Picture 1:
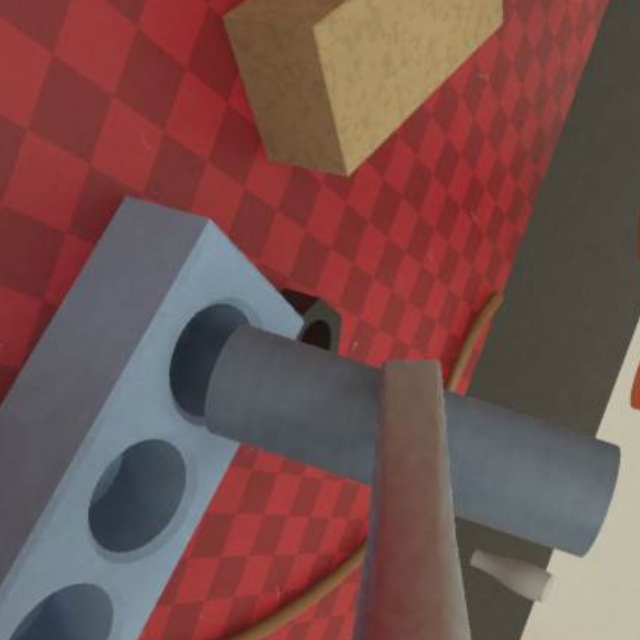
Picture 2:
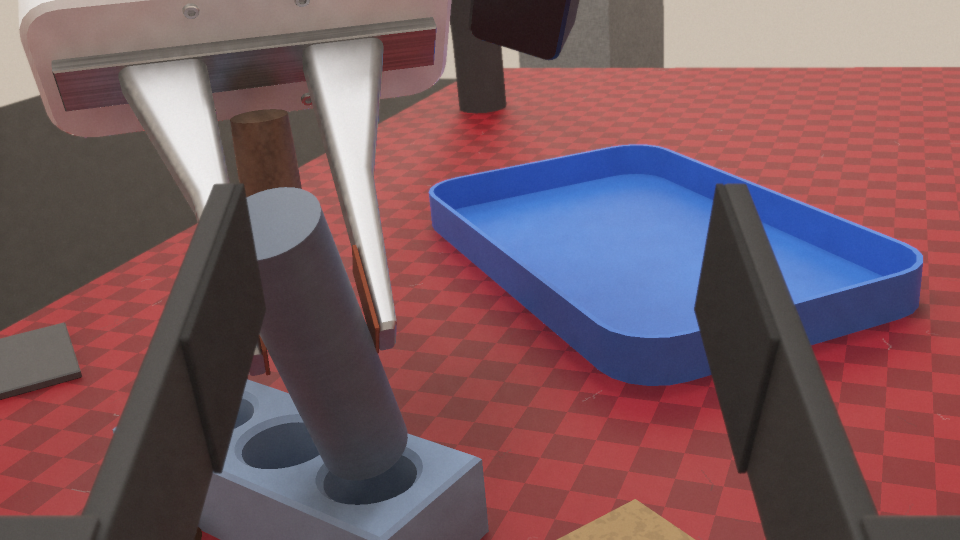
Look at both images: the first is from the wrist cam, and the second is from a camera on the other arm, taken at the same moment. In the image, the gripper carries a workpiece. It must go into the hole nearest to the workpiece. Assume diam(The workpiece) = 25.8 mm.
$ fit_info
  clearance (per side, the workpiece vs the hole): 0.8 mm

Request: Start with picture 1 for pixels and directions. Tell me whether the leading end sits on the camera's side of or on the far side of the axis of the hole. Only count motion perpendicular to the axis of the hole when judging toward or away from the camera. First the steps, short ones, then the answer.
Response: Picture 1: leading end at [230, 379], hole at [220, 363]
Picture 2: leading end at [364, 443], hole at [369, 472]
Let g be the gap along the axis, d the offset away from picture 1's camera, and s the offset downward in picture 1
s ≈ 2.6 mm
In picture 1 it looks 3.3 mm out along the axis: 0.76 g + 0.65 d - 0.01 s = 3.3
In picture 2 it looks 8.5 mm out along the axis: 0.84 g - 0.45 d + 0.31 s = 8.5
Solving: g = 7.3 mm, d = -3.4 mm
So: Camera's side
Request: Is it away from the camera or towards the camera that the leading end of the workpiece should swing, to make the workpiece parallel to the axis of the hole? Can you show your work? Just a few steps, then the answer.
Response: If it were straight, the workpiece would be seen about 51° from end-on
It's seen about 72° from end-on
Its rear end leans 72 - 51 = 21° away from the camera, so its leading end points towards the camera
So: Away
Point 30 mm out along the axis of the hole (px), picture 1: [323, 402]
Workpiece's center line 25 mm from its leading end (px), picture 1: [335, 414]
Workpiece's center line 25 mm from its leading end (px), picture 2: [340, 388]
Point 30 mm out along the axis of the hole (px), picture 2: [356, 381]
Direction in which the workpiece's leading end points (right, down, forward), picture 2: [0.18, 0.72, 0.67]
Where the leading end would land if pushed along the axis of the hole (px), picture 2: [367, 464]
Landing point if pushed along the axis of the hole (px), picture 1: [207, 370]
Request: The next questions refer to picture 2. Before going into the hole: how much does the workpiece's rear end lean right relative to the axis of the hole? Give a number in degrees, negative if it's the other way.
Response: -10
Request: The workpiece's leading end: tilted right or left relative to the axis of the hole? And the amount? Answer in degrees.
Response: 10° right
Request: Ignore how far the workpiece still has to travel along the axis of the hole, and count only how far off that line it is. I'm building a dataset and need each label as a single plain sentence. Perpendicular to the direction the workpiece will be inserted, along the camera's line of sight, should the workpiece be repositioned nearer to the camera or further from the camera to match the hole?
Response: It should be repositioned nearer to the camera.
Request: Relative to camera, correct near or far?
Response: Near
